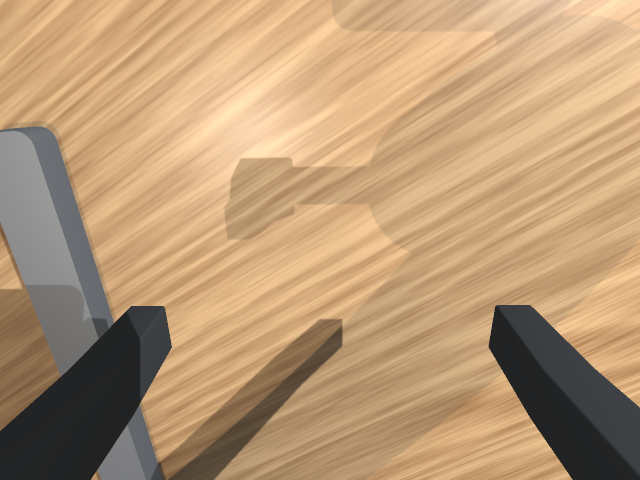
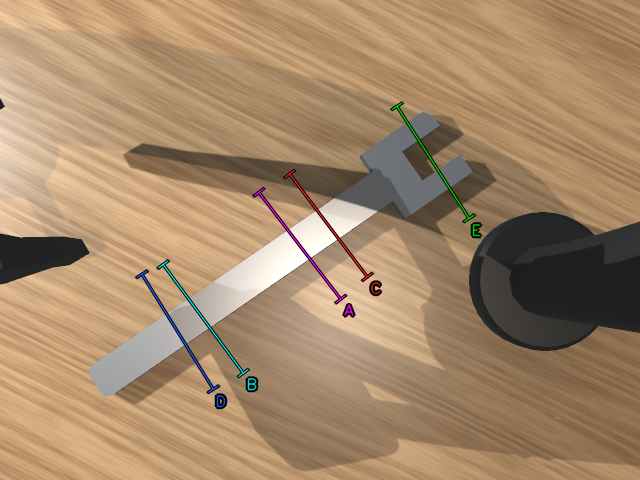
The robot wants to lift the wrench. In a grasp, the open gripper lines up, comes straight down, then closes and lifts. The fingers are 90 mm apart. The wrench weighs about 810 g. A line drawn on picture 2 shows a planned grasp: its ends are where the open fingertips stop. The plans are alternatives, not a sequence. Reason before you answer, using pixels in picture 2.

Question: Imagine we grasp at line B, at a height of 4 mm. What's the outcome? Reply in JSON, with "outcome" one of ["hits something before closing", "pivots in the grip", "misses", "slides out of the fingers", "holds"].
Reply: Open fingertips: (163, 264) and (243, 373)
Way in: clear.
The fingers overlap it by 9 mm from their tips.
Width at the pads: 23 mm
Once gripped, the pads press on it head-on.
Weight: about 810 g
Center of mass: (291, 250), 74 mm horizontally from the middle of where it's gripped
That's more twist than the pads can resist.
Answer: {"outcome": "pivots in the grip"}

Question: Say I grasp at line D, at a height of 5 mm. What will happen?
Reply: Open fingertips: (141, 274) and (213, 389)
Way in: clear.
The fingers overlap it by 9 mm from their tips.
Width at the pads: 23 mm
Once gripped, the pads press on it head-on.
Weight: about 810 g
Center of mass: (291, 250), 92 mm horizontally from the middle of where it's gripped
That's more twist than the pads can resist.
Answer: It swings in the fingers, since they grip too far from its center of mass.
